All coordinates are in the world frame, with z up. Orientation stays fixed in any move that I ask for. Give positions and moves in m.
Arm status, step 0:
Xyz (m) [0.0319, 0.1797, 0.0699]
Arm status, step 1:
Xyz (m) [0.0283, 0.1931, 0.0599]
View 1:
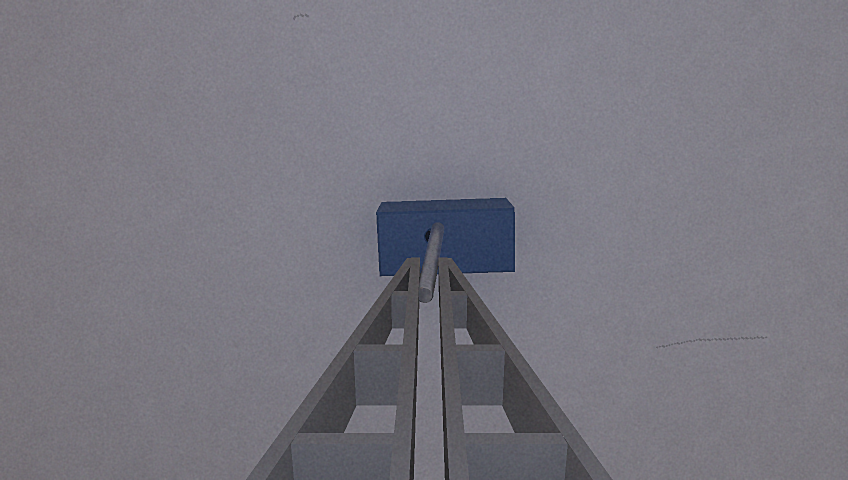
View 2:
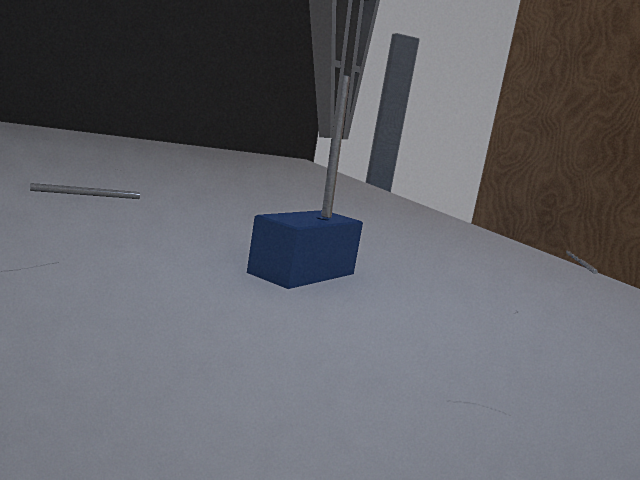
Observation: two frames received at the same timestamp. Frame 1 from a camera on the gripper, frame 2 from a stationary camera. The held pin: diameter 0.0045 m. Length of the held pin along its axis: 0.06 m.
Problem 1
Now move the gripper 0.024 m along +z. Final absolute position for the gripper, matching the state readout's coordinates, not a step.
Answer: [0.0283, 0.1931, 0.0839]
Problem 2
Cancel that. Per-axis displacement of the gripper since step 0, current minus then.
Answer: [-0.0036, 0.0134, -0.0100]
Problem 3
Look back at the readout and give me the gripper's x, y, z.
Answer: [0.0283, 0.1931, 0.0599]
